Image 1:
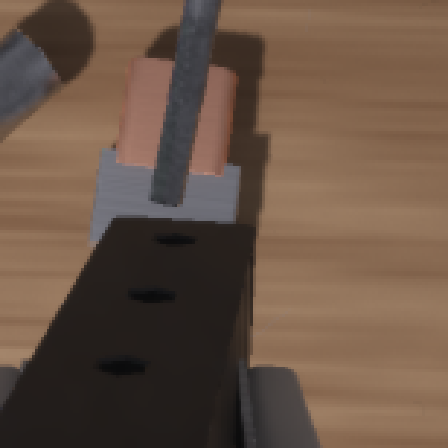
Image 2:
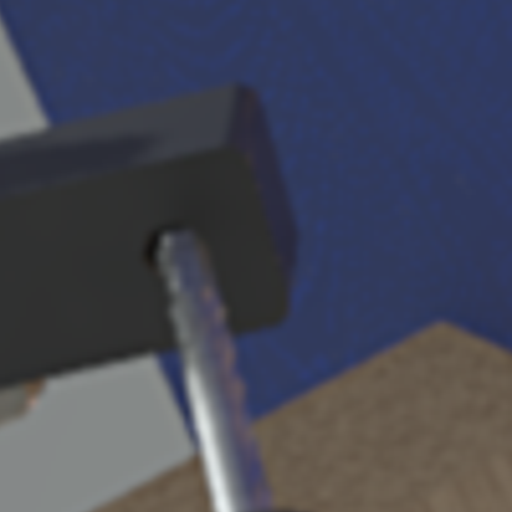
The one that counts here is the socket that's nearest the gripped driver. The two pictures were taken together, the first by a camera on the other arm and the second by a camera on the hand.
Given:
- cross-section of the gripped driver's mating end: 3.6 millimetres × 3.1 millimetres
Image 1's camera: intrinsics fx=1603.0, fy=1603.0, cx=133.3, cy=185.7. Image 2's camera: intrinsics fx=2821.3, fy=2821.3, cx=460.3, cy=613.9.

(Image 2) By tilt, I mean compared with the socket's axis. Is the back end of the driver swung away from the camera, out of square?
Yes
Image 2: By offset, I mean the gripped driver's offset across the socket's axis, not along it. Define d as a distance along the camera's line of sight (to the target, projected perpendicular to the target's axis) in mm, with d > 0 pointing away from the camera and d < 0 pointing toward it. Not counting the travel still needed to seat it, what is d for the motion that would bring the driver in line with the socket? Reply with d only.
1.7
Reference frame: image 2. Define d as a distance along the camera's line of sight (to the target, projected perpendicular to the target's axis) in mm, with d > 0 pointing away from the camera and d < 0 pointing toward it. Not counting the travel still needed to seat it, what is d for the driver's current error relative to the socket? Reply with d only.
-1.7
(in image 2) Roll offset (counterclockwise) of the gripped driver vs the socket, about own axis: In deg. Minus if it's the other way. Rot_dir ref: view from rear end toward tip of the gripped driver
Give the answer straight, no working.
-7
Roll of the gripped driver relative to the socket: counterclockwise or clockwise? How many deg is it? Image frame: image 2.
clockwise, 7°
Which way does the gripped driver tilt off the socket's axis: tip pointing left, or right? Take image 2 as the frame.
left
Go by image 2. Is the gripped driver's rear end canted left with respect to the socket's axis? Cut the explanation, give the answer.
no
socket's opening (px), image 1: [174, 239]
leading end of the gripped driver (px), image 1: [165, 203]
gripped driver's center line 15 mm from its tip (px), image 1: [194, 52]
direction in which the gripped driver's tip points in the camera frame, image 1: [-0.18, 0.98, 0.11]
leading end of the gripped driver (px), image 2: [181, 249]
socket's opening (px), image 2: [171, 252]
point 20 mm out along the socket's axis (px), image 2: [148, 353]
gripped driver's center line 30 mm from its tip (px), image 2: [230, 447]
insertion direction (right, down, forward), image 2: [-0.01, -0.46, 0.89]
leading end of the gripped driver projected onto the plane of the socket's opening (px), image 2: [185, 234]
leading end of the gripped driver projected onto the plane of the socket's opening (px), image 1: [164, 235]
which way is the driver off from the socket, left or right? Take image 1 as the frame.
left
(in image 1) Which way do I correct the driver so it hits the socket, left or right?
right
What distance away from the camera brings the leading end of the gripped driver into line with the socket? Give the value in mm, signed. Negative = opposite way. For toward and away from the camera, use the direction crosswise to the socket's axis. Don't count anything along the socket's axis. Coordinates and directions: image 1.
-1.5
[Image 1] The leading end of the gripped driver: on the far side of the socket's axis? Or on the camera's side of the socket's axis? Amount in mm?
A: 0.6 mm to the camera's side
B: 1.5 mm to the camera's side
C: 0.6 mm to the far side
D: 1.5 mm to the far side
D
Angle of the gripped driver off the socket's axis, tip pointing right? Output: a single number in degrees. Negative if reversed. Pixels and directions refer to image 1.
-9
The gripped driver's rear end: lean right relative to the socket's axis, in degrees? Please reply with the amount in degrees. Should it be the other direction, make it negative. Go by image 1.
9
